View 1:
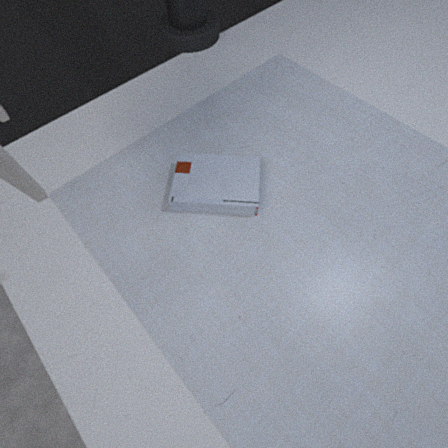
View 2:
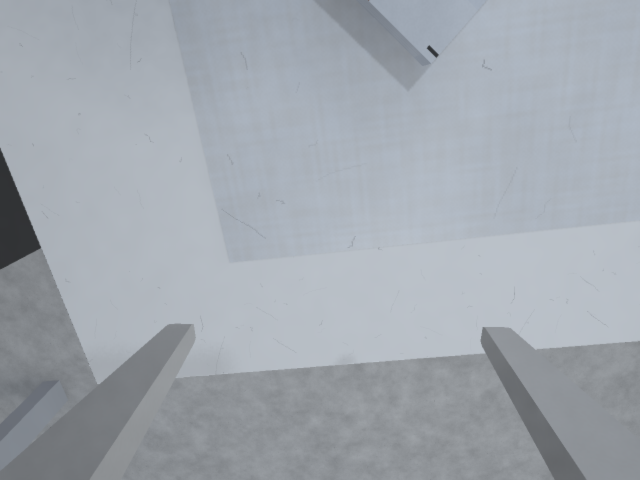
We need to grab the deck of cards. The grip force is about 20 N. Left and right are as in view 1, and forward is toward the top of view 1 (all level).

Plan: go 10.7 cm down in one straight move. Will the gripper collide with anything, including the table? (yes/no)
yes
